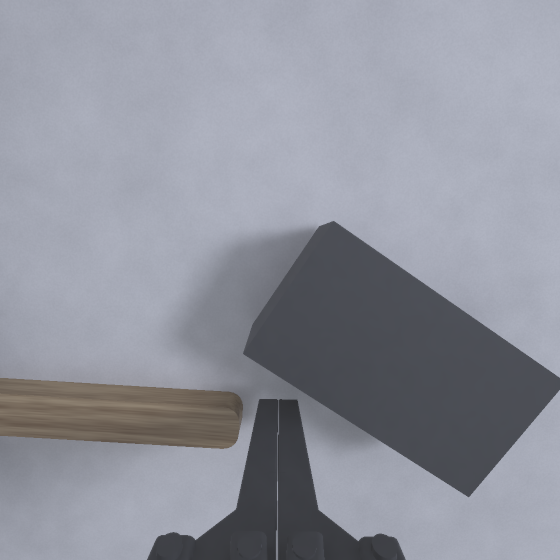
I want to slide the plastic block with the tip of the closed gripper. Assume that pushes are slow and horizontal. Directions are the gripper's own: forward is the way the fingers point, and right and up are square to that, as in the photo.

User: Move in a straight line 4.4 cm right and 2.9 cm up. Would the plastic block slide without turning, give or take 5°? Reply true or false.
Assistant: true

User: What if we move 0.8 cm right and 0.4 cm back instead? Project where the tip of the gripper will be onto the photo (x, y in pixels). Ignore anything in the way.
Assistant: (299, 424)
